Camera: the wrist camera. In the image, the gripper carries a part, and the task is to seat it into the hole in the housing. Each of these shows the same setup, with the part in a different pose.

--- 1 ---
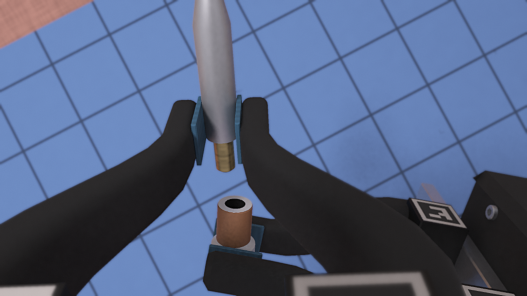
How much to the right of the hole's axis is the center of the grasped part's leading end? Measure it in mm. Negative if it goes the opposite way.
-3.1

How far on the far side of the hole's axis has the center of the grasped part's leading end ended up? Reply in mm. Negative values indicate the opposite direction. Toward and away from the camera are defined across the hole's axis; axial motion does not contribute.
-2.1

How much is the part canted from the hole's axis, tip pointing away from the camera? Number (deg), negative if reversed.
9

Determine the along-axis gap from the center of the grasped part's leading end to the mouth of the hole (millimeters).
12.3

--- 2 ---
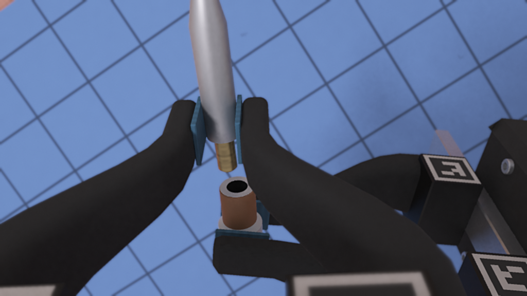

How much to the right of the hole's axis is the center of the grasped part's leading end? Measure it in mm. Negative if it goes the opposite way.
-2.1

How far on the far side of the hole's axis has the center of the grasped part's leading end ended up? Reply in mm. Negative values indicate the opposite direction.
-0.5

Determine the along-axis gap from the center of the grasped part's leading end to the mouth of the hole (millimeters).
6.9

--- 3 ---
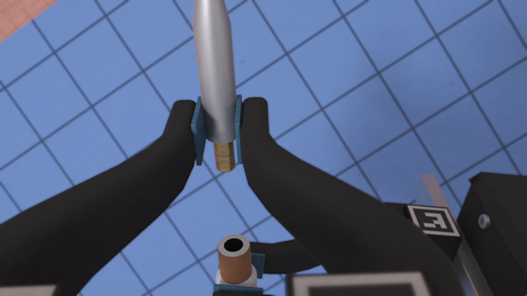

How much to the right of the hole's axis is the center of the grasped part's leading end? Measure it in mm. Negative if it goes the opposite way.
0.0

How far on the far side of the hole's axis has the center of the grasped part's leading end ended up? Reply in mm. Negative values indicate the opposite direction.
0.0

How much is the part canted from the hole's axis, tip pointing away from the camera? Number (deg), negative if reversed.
0

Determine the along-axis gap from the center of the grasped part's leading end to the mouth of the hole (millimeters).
29.3

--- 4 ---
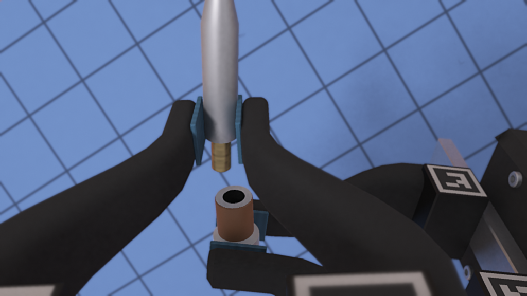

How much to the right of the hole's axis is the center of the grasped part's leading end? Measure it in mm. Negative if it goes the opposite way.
-2.8

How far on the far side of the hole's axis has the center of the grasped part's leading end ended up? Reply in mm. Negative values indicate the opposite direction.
6.1

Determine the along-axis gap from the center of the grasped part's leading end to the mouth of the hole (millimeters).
5.4

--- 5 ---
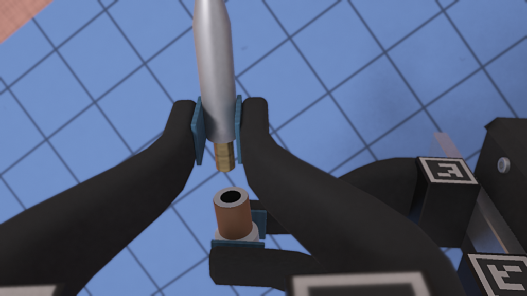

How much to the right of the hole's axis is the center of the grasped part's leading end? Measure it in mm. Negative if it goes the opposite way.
-0.1

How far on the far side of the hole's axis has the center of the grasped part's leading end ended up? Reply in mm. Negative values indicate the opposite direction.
-0.2

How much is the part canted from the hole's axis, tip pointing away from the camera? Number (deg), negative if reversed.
2

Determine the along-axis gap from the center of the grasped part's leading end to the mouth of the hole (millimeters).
10.0

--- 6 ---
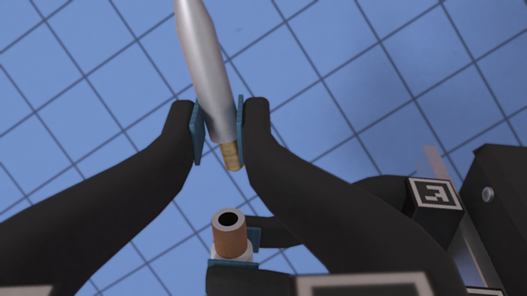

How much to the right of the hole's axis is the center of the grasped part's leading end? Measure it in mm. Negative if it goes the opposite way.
3.8

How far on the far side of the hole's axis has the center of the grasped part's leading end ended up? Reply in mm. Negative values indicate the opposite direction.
0.4

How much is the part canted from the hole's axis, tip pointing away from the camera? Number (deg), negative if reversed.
-4

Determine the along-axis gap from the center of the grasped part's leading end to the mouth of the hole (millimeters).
19.1

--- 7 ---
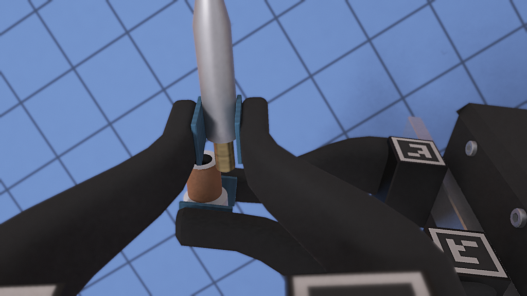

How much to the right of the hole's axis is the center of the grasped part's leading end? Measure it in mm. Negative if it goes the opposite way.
6.6

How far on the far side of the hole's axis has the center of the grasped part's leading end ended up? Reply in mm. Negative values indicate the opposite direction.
-6.8

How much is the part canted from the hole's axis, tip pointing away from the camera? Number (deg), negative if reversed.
0

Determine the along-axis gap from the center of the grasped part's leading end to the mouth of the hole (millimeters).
0.7

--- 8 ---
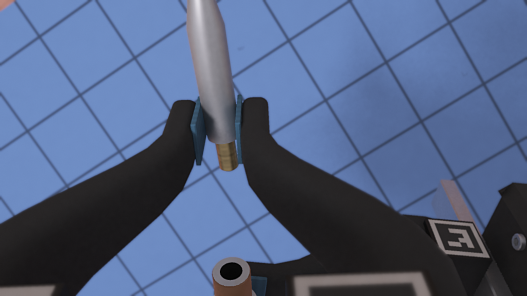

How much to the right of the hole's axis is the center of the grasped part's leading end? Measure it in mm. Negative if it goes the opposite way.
2.1

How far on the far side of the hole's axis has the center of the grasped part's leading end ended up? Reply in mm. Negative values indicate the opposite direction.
19.5

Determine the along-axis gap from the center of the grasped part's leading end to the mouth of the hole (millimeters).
20.3
